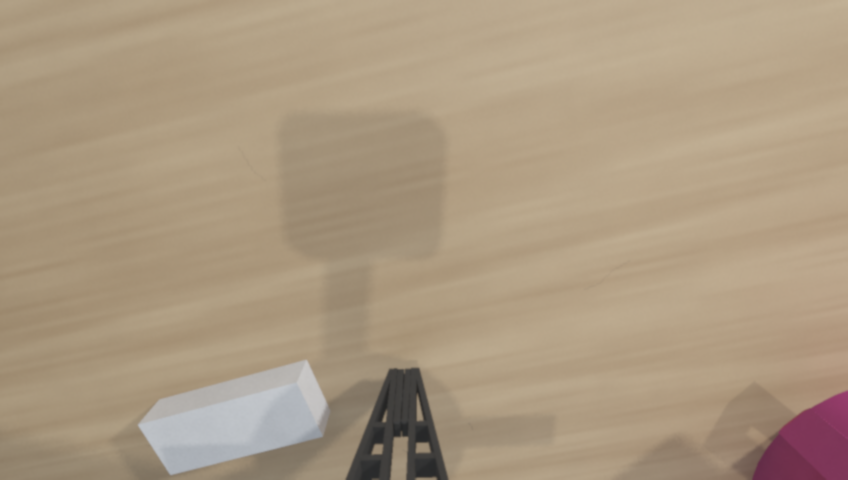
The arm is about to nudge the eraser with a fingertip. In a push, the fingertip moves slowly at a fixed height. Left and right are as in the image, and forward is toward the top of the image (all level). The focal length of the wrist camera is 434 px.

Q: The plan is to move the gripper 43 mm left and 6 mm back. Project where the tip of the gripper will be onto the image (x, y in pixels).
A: [278, 389]

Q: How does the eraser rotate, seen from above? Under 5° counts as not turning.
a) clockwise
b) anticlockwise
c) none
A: b

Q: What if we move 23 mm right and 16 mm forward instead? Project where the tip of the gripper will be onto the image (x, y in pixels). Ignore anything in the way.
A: [474, 332]

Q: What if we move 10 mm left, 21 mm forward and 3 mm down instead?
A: [372, 316]

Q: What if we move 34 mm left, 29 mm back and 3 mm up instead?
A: [309, 450]
